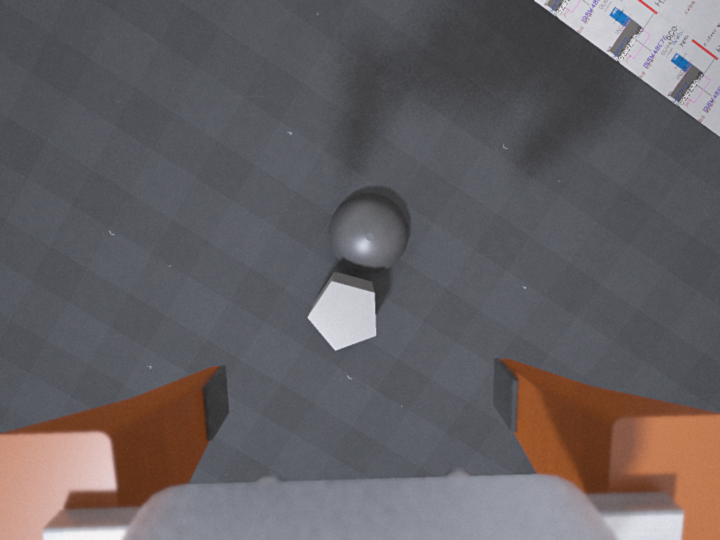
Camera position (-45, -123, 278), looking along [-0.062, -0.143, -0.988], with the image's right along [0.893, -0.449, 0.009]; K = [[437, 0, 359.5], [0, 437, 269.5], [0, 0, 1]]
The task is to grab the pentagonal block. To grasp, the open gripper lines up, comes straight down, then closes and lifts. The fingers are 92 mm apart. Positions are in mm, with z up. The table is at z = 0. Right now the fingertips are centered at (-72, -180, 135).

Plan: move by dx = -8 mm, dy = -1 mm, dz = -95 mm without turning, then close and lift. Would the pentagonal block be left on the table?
Yes

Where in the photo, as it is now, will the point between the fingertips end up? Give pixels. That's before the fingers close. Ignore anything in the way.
(346, 322)

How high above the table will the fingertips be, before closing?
40 mm

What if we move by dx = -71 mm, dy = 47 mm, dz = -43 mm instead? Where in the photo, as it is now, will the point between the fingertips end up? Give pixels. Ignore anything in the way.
(168, 323)

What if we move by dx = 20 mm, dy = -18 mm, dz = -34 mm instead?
(420, 368)

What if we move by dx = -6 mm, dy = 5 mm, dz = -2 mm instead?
(339, 378)
